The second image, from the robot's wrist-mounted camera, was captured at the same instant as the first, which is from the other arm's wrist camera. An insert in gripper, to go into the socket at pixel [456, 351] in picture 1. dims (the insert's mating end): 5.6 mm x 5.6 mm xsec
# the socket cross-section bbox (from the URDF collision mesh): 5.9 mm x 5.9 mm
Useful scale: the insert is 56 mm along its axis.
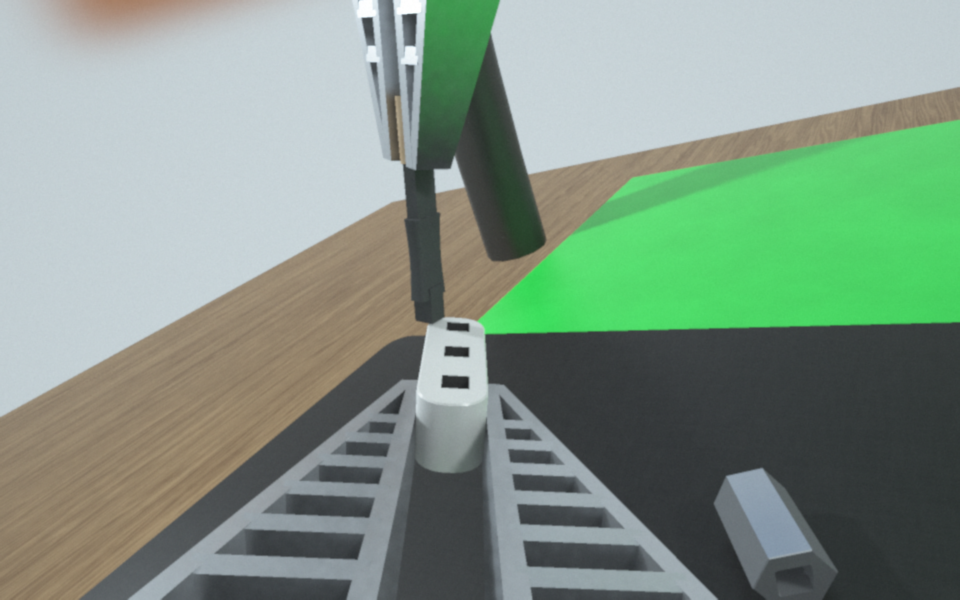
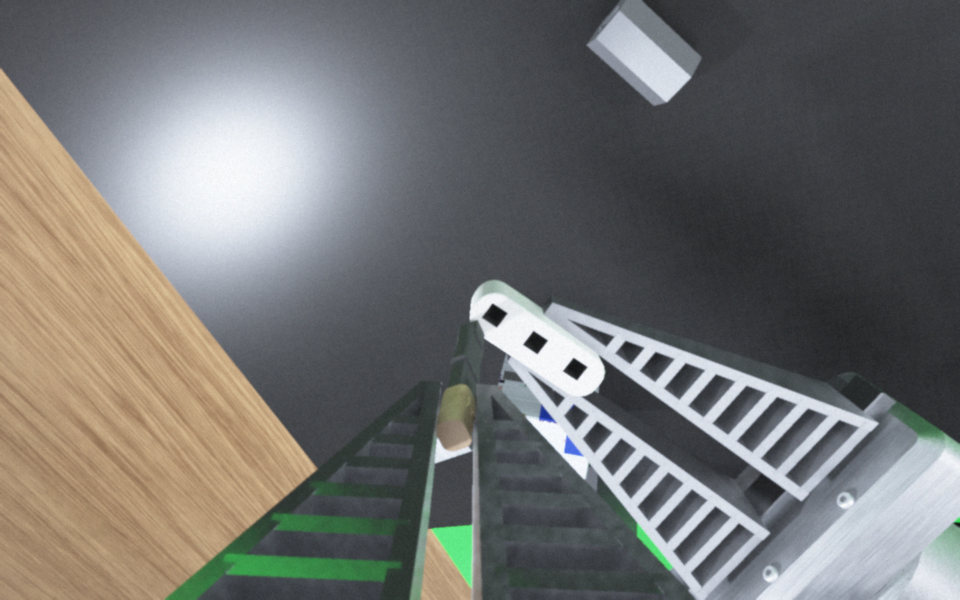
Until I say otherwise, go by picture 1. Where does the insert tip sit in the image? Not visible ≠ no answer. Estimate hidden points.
[430, 319]
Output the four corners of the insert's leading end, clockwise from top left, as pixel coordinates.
[415, 321], [427, 314], [444, 317], [432, 324]
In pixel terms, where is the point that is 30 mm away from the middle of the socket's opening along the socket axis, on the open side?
[464, 227]
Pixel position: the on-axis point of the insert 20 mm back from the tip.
[424, 246]
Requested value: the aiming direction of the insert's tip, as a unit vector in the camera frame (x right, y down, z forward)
[0.04, 0.94, 0.34]
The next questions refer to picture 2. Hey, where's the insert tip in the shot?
[473, 329]
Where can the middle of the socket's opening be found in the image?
[535, 342]
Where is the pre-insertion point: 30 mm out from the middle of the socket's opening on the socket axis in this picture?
[544, 382]
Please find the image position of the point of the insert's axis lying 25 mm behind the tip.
[465, 368]
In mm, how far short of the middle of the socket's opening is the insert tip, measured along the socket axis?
0.5 mm
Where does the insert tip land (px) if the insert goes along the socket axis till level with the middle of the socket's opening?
[473, 329]
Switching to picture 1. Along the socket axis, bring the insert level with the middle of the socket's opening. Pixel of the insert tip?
[430, 321]
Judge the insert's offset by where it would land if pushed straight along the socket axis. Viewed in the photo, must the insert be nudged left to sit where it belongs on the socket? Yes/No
No
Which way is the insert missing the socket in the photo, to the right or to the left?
It's missing it to the left.
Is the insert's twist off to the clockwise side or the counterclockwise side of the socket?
clockwise
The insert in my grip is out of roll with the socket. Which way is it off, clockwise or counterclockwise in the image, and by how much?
Clockwise, by 32°.
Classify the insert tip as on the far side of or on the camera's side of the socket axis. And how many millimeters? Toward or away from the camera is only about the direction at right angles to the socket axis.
18.6 mm to the far side
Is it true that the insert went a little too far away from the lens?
Yes
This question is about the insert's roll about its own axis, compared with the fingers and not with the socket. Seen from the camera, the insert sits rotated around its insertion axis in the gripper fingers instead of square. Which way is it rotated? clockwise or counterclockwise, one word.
counterclockwise
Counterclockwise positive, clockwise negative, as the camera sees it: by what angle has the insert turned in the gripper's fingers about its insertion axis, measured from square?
27°
